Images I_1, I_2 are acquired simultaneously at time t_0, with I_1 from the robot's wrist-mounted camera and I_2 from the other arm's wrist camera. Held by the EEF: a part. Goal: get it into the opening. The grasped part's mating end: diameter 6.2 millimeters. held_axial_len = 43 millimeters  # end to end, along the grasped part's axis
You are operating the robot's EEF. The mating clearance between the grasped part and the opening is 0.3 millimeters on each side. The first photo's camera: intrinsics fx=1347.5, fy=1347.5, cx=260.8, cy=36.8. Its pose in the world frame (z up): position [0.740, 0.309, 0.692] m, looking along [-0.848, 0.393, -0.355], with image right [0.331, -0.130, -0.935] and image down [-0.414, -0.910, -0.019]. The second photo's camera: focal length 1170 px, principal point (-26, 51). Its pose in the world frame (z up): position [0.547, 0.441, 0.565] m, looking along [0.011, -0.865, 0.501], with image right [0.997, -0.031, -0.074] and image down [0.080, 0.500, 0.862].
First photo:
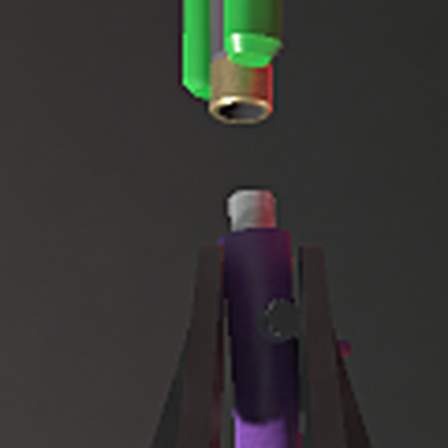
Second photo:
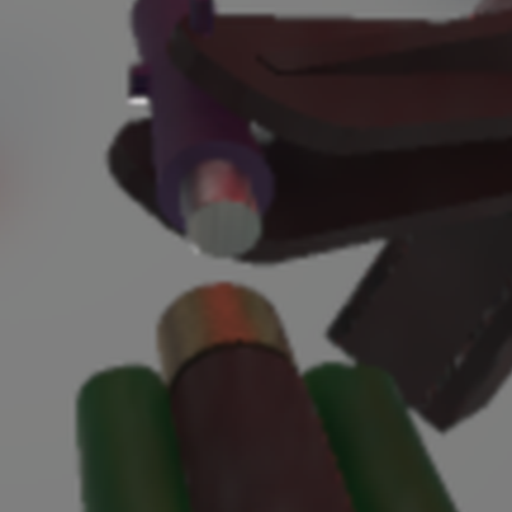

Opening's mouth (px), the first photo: (241, 112)
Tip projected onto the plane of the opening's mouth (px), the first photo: (251, 105)
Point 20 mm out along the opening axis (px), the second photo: (178, 198)
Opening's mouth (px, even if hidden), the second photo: (217, 332)

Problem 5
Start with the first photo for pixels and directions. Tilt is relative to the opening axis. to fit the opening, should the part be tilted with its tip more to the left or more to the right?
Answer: right

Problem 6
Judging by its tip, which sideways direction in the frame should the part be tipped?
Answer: Right

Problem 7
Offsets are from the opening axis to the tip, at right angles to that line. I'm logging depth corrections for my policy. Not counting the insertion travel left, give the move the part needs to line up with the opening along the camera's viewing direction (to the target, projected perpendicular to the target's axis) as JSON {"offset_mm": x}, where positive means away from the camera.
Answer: {"offset_mm": 2.5}

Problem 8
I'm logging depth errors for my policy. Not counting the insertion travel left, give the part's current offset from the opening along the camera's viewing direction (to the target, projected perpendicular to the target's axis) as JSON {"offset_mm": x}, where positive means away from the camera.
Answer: {"offset_mm": -2.5}
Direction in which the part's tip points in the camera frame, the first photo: [-0.08, -0.90, 0.44]
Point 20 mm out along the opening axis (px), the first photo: (240, 244)
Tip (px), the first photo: (251, 196)
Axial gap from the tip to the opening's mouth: 13.9 mm
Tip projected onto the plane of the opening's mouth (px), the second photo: (258, 328)

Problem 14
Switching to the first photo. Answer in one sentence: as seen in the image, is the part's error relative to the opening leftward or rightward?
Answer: Its error is rightward.

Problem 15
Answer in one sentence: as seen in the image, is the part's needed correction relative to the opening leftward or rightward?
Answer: Its needed correction is leftward.
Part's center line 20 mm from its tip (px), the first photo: (262, 338)

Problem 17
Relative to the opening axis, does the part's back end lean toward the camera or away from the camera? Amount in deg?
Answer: 0°

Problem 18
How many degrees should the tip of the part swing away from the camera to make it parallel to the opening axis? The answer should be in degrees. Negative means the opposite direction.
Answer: 0
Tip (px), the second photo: (224, 229)

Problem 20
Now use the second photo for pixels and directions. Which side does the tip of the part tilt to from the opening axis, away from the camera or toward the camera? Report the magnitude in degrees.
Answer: Away, 3°

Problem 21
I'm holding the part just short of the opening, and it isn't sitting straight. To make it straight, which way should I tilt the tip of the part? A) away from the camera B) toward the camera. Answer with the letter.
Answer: B
